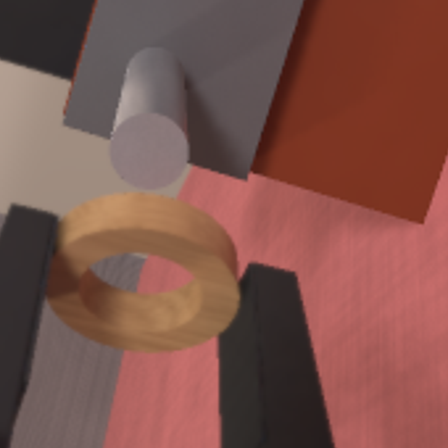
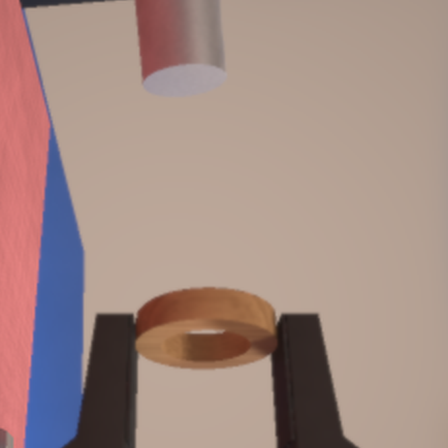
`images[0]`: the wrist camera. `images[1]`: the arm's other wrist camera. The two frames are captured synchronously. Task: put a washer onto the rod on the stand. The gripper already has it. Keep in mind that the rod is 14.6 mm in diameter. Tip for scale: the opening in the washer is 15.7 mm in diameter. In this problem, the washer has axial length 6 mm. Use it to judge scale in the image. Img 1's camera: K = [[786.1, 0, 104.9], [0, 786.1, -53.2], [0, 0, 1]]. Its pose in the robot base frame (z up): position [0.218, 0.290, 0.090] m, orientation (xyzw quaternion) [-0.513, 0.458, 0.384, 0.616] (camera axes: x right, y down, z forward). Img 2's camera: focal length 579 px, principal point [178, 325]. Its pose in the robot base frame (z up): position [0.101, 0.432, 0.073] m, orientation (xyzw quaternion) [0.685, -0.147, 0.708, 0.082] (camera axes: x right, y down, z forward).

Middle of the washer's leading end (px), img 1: [142, 256]
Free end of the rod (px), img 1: [148, 151]
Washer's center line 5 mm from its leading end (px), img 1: [140, 289]
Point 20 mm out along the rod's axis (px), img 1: [145, 195]
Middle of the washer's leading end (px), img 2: [205, 317]
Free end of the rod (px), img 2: [184, 81]
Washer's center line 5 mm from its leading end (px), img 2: [206, 343]
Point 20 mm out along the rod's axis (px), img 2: [195, 197]
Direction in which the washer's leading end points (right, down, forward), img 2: [0.00, -0.92, 0.39]
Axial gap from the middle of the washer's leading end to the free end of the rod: 41.2 mm
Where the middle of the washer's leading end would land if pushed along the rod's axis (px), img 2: [183, 83]
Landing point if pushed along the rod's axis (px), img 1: [151, 147]
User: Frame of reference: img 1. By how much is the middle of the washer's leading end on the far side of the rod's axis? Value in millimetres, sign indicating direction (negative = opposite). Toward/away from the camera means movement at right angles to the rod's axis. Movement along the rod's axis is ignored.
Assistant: -0.7
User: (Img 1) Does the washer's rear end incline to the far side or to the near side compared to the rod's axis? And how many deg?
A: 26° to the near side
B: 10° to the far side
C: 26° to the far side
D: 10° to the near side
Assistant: C
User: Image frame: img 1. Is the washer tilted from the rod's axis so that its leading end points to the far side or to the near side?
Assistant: Near side
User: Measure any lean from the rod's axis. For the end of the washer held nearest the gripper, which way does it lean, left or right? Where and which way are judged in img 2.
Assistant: left
